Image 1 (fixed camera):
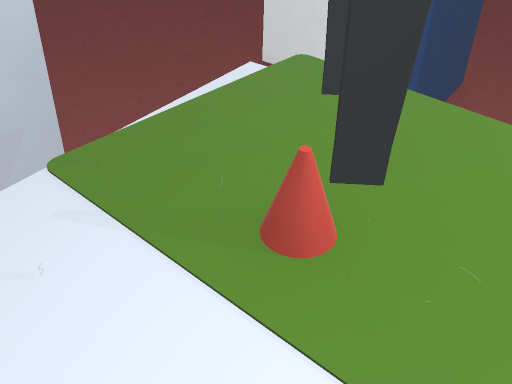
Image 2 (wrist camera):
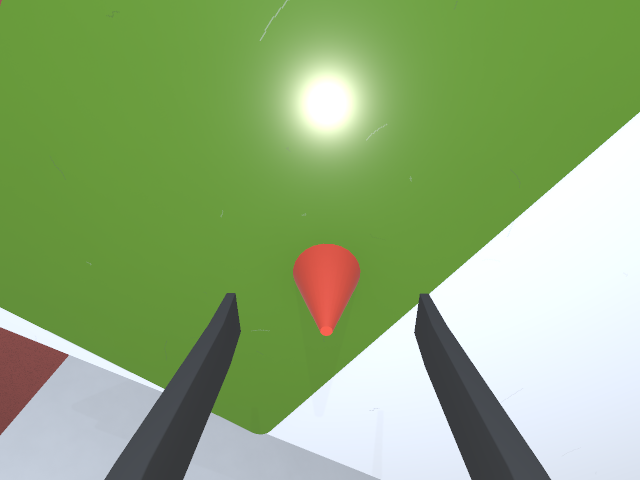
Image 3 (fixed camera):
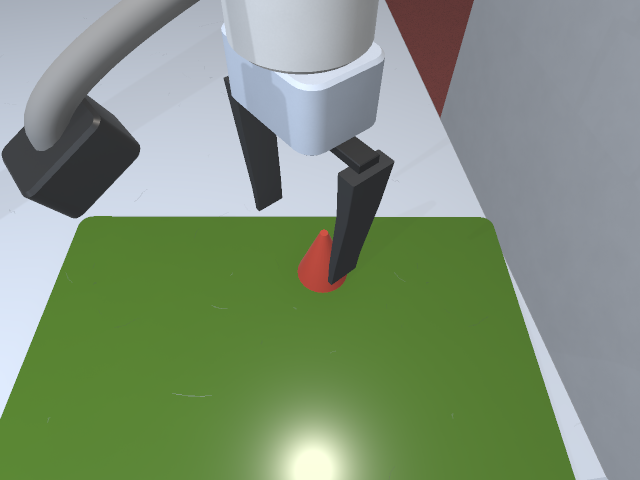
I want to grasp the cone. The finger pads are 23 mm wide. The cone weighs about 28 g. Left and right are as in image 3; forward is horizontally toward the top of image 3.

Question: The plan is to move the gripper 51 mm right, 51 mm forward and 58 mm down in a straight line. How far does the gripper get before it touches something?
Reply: All the way
